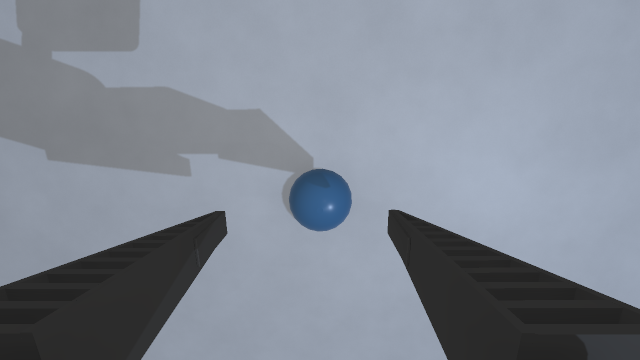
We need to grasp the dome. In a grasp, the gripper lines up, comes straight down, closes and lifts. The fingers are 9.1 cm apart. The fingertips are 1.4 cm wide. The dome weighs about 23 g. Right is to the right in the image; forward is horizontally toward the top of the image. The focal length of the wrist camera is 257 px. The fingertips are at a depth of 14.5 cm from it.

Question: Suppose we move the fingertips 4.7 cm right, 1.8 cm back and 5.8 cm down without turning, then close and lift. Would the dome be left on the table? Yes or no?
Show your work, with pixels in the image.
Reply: Open fingertips: (313, 215) and (428, 214)
Their height above the table: 1.4 cm
Way in: a finger hits the dome at (312, 212).
Answer: Yes

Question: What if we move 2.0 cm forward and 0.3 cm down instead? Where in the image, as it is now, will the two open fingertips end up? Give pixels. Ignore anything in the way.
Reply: (225, 187) and (388, 185)

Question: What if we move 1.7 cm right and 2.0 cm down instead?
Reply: (264, 210) and (406, 209)

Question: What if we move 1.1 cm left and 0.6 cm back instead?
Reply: (207, 232) and (367, 231)

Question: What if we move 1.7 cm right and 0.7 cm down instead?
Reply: (259, 218) and (414, 217)

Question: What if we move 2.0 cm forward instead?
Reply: (223, 189) and (390, 187)

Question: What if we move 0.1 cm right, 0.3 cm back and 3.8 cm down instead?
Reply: (247, 205) and (375, 204)

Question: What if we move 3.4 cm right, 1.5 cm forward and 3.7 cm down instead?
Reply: (294, 181) and (426, 180)
